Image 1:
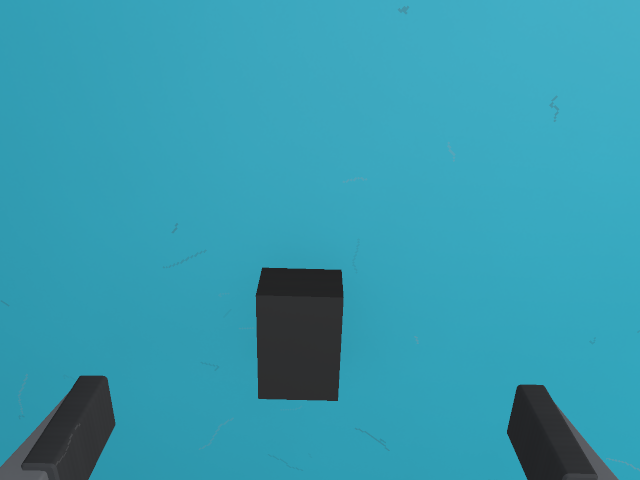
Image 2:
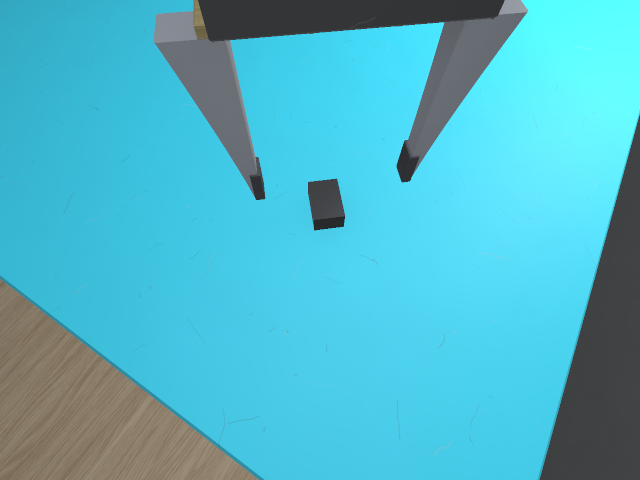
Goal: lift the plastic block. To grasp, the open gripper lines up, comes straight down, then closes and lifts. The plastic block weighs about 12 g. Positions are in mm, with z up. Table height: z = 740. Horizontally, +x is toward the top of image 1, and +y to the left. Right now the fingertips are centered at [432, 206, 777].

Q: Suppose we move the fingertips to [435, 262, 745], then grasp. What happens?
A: A finger hits the plastic block on the way in.
